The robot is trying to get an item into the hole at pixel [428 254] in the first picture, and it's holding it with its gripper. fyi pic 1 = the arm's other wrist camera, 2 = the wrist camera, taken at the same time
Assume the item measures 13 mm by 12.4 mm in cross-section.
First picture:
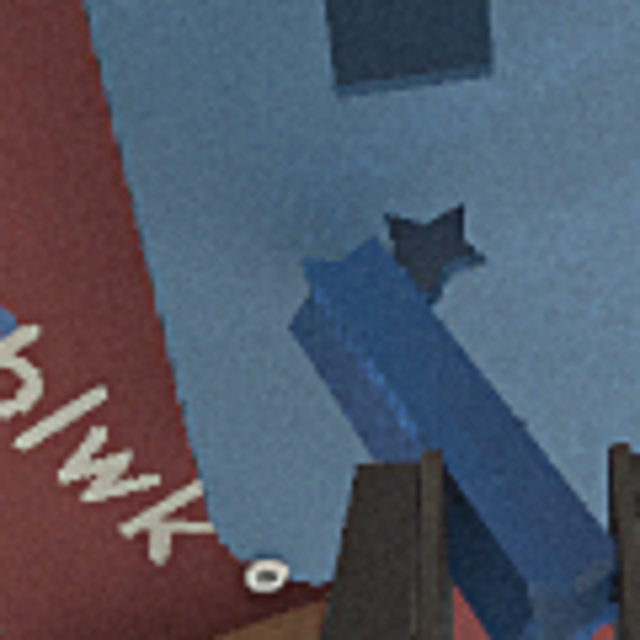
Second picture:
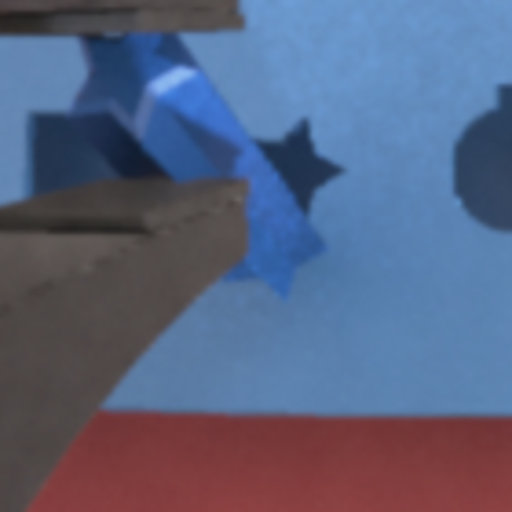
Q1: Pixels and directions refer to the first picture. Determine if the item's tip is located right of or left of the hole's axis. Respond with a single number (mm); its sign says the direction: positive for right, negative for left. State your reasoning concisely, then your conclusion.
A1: Tip at (340, 286), hole at (428, 254)
Gap along the axis ≈ 4.0 mm
Pushed straight in, it lands at (335, 264)
Its miss has a component of 92.1 px left
Scale that way ≈ 9.45 px/mm
Offset = 92.1 / 9.45 = 9.7 mm
Final answer: -9.7
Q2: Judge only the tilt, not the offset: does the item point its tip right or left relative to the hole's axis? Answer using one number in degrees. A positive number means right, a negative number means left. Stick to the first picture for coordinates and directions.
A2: -14
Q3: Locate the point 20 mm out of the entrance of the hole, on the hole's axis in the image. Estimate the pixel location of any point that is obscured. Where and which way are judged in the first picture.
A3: (463, 372)
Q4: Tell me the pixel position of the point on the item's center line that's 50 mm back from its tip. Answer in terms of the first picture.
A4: (570, 607)
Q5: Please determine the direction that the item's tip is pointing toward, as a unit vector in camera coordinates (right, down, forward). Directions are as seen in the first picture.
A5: [-0.41, -0.61, 0.67]
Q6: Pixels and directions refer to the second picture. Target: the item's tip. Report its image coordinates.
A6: (274, 251)
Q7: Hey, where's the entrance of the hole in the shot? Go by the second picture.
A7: (288, 171)
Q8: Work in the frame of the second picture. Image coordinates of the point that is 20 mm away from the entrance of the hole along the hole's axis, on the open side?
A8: (241, 151)
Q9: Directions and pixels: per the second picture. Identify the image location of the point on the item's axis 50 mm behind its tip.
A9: (129, 75)
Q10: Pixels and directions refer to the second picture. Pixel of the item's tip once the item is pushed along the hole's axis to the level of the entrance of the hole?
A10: (283, 253)
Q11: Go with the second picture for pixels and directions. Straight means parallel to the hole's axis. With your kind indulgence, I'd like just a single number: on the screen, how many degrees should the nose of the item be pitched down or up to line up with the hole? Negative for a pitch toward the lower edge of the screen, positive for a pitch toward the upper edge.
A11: +14°
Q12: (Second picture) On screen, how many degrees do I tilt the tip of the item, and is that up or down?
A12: 14°, up
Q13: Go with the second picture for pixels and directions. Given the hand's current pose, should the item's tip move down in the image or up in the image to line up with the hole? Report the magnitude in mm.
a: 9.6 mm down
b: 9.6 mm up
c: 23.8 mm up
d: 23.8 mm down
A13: b
